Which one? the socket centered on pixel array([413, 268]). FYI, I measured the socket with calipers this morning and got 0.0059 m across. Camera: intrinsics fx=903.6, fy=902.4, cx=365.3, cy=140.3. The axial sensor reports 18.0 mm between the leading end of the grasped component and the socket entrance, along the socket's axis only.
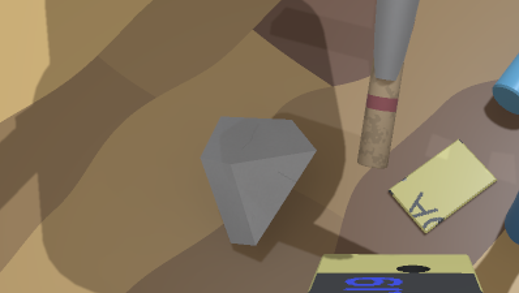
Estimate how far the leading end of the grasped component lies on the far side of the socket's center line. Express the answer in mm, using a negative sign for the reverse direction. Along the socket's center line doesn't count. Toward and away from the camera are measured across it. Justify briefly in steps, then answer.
Tip at x=372, y=165, socket at x=413, y=268
Gap along the axis ≈ 18.0 mm
Pushed straight in, it lands at x=372, y=270
Its miss has a component of 2.1 px towards the camera
Scale that way ≈ 1.28 px/mm
Offset = 2.1 / 1.28 = 1.6 mm
Answer: -1.6
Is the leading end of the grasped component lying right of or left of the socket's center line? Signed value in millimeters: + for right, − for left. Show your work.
Tip at x=372, y=165, socket at x=413, y=268
Gap along the axis ≈ 18.0 mm
Pushed straight in, it lands at x=372, y=270
Its miss has a component of 40.8 px left
Scale that way ≈ 5.9 px/mm
Offset = 40.8 / 5.9 = 6.9 mm
Answer: -6.9
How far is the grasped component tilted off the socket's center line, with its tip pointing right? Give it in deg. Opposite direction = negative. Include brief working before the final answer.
Tip at x=372, y=165
20 mm back along its center line: x=390, y=46
If it were straight, that would be at x=371, y=45
The difference has a component of 19.0 px right
At about 6.07 px/mm, that's 19.0 / 6.07 = 3.1 mm
Its rear end leans asin(3.1 / 20) = 9° that way, so its tip points left
Answer: -9
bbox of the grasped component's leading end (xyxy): [357, 161, 387, 168]
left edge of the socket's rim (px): x=396, y=268
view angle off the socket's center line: 78°
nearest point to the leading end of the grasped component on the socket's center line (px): x=413, y=163
